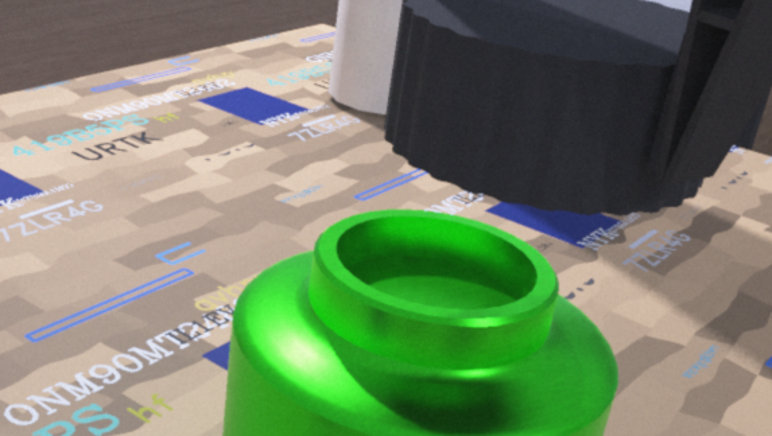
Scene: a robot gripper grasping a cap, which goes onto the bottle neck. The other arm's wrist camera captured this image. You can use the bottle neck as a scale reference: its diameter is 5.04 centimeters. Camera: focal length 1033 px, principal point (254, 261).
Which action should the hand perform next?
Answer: Shift the cap 15.0 mm left and 8.2 mm to the far side. Then guide it straight on.
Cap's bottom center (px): (538, 149)
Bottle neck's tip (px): (435, 258)
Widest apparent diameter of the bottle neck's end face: 239 px
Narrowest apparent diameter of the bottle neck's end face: 103 px
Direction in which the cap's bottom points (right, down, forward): [-0.08, 0.89, 0.46]
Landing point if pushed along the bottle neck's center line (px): (507, 291)
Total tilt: 0°
